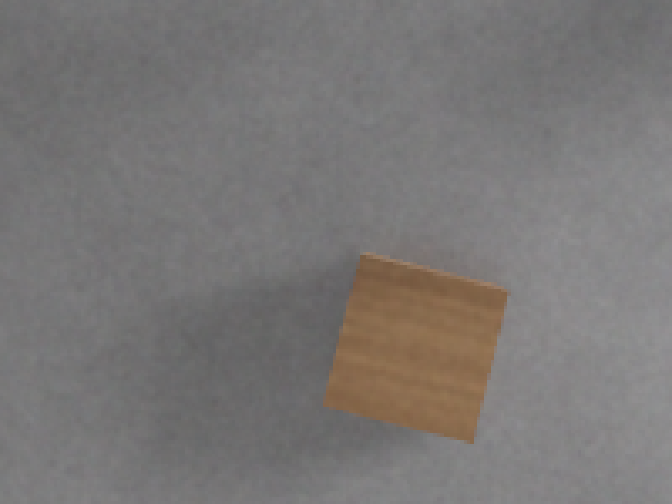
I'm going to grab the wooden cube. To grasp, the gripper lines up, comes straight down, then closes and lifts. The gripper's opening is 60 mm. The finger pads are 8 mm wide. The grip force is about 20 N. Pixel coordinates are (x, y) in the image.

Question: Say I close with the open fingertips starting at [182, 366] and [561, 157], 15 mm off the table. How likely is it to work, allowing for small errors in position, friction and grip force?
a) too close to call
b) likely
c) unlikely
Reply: c
